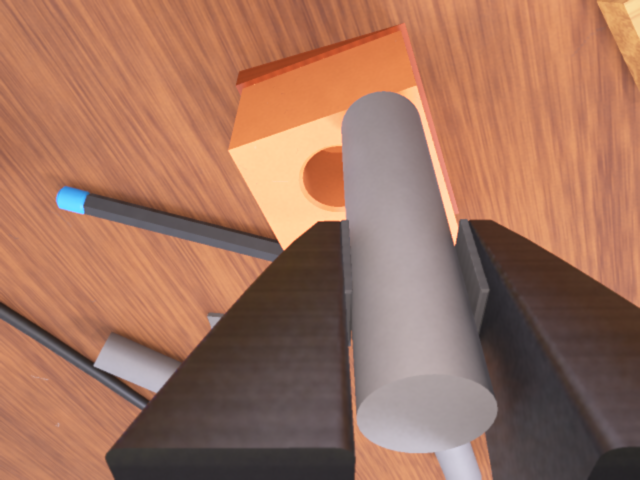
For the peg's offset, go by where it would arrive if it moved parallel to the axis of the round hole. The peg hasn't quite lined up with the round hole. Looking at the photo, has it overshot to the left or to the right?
It has overshot to the right.
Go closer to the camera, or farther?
Farther.
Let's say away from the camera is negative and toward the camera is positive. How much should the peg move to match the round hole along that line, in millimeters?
-15 mm
